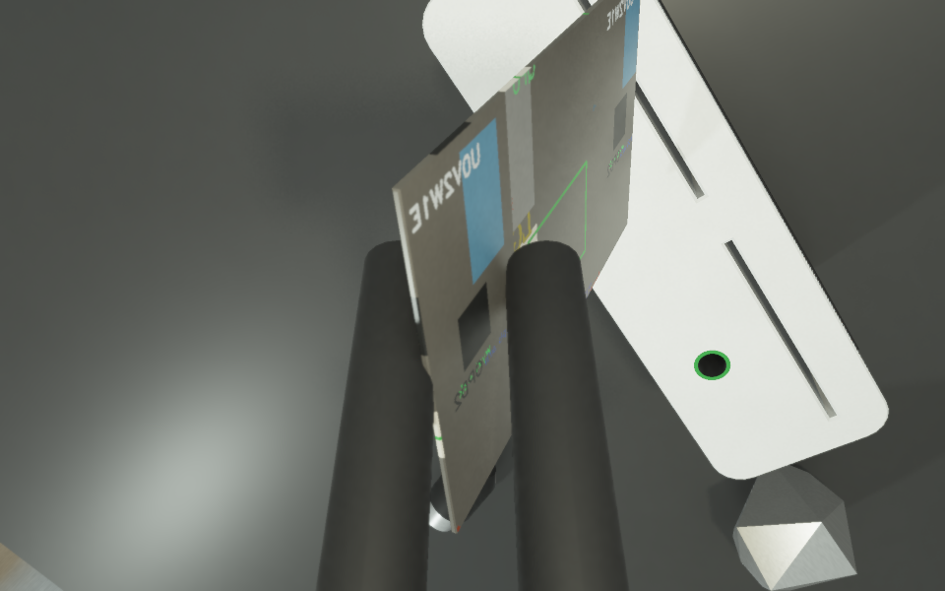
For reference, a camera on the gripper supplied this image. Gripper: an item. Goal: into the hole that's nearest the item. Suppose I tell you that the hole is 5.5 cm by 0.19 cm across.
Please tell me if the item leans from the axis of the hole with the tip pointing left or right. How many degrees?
14.0 degrees right
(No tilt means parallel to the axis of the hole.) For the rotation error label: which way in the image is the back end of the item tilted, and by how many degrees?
Left, 14.0°
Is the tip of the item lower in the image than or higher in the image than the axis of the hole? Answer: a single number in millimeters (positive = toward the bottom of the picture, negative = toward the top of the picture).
0.6
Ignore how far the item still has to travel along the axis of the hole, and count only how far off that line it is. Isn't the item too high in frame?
No
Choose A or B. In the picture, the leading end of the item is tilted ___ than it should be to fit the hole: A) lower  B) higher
B
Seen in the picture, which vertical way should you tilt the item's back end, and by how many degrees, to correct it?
Up, 12.0°
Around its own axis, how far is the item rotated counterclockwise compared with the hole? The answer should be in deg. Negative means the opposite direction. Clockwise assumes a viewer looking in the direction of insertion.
-34.8
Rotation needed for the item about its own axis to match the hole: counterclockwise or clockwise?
counterclockwise
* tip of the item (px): (632,108)
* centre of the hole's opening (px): (638,94)
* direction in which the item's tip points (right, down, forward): [0.43, -0.57, 0.70]
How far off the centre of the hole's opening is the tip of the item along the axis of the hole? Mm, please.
Unclear when looking along the axis: probably 4 to 21 mm. A look from the side would settle it.
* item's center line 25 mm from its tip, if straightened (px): (631,137)
